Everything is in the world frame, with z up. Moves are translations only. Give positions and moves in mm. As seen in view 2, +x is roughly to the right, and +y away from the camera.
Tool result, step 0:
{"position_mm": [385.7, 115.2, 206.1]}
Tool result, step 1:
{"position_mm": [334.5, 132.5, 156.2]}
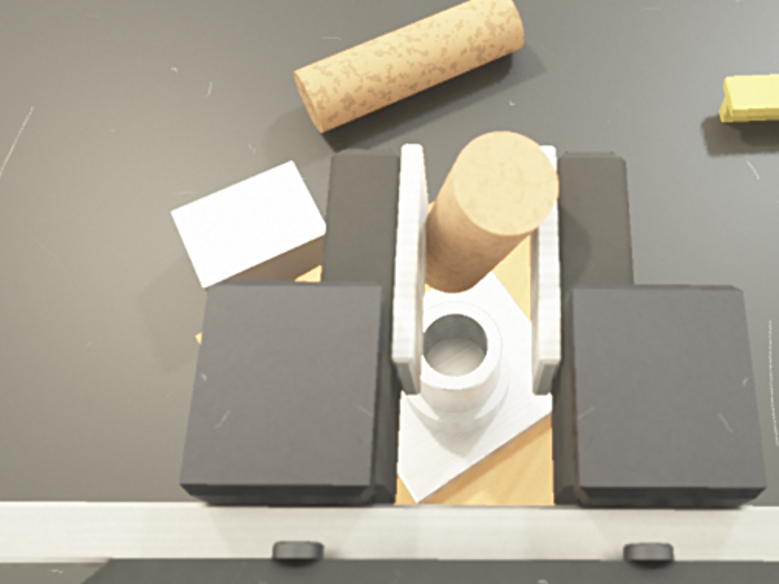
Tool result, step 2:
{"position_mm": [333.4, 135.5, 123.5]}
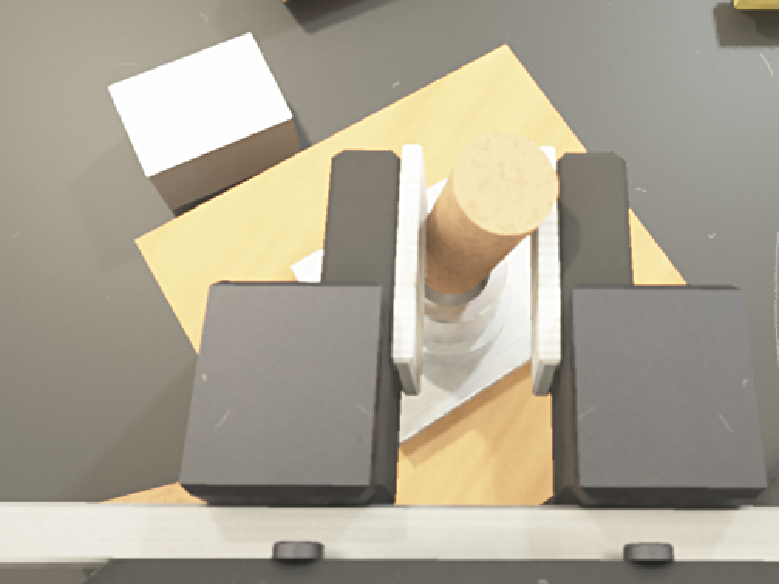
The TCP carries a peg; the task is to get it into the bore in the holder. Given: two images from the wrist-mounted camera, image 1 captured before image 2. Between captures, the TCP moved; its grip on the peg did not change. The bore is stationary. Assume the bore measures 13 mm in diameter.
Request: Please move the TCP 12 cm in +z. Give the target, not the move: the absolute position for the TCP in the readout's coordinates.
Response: [333.4, 135.5, 243.5]

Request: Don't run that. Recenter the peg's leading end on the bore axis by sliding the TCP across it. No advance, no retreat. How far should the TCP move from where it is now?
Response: [-0.1, -0.8, 0.0]

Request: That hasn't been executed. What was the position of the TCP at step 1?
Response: [334.5, 132.5, 156.2]
